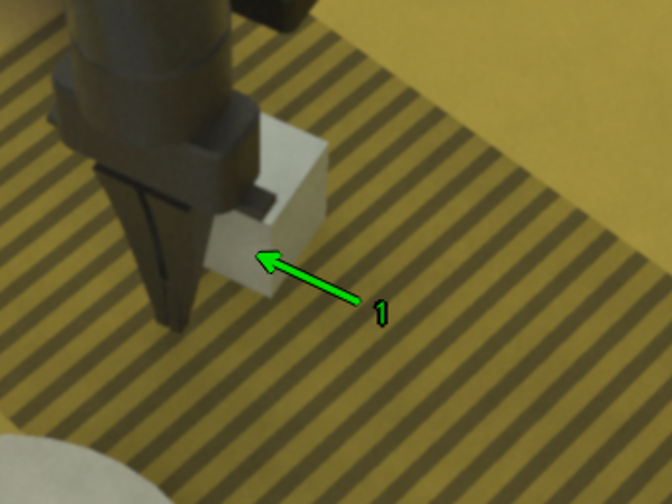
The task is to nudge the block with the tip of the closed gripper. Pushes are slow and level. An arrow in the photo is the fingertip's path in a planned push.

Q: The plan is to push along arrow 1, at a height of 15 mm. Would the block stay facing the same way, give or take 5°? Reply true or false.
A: false

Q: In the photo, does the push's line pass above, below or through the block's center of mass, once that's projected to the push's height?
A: Below it

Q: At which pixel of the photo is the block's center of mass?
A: (261, 203)

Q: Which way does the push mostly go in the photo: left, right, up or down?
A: left

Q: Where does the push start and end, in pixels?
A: From (357, 301) to (260, 255)
